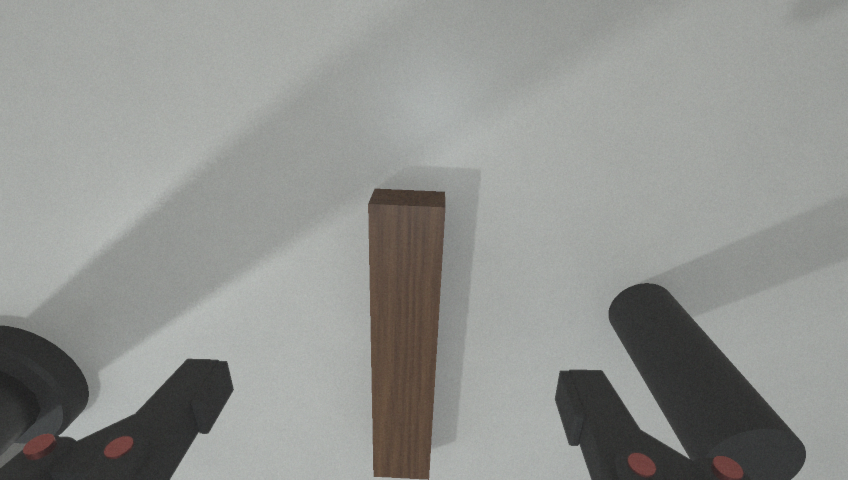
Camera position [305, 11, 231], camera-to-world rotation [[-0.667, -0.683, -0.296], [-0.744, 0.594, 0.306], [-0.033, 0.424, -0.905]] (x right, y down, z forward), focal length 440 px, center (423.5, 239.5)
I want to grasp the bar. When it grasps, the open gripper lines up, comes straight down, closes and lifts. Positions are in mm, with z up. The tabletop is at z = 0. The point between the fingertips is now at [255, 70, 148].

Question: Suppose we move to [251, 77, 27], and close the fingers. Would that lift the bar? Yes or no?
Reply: No
